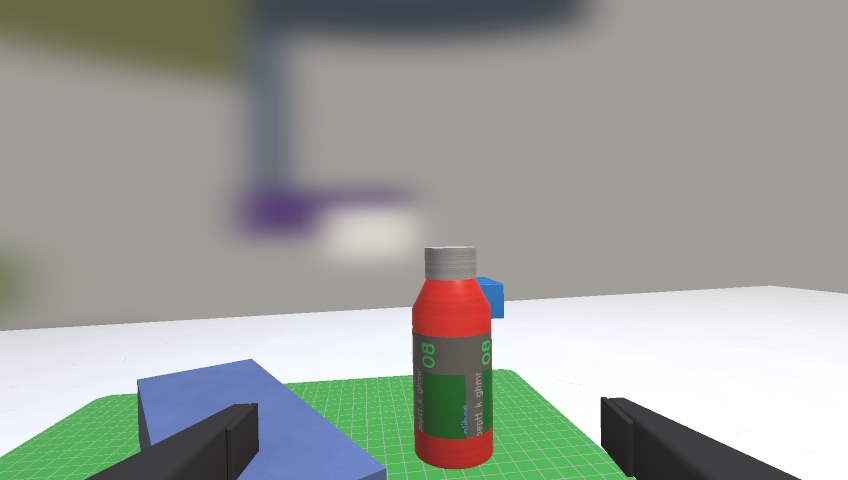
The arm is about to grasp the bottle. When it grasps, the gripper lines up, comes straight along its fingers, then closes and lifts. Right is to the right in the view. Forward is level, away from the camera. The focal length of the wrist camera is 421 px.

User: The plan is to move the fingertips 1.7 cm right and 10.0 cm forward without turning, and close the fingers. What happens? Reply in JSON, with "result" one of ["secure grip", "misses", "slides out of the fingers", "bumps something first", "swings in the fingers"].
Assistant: {"result": "secure grip"}

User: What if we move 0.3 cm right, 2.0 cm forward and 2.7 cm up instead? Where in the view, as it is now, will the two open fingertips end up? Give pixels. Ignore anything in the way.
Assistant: [287, 322] and [582, 317]
